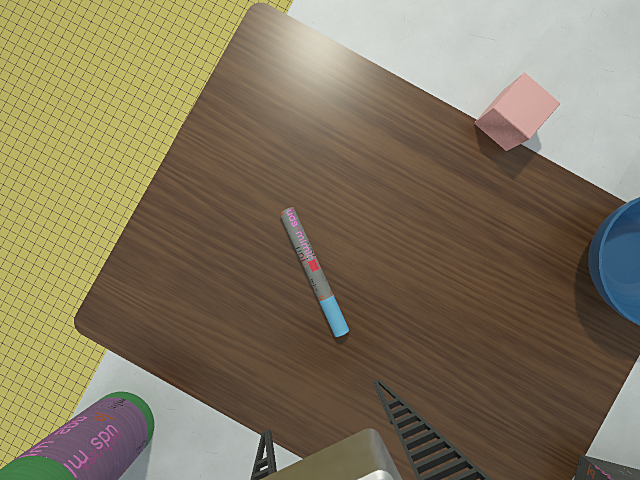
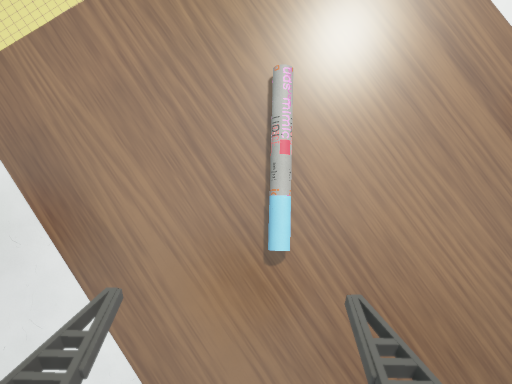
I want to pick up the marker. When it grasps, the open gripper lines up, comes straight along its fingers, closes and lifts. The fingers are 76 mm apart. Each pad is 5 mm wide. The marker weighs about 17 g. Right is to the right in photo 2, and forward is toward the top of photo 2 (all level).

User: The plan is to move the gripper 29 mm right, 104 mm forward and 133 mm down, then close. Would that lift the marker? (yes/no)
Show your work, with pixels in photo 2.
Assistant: Open fingertips: [230, 119] and [329, 123]
Their height above the table: 9 mm
Way in: clear.
The fingers overlap it by 10 mm from their tips.
Width at the pads: 15 mm
Once gripped, the pads press on it head-on.
Weight: about 17 g
Center of mass: [281, 157]
The pads can hold that.
Answer: yes

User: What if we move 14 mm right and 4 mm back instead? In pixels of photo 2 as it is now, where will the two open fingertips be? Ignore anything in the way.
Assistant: [163, 305] and [386, 311]
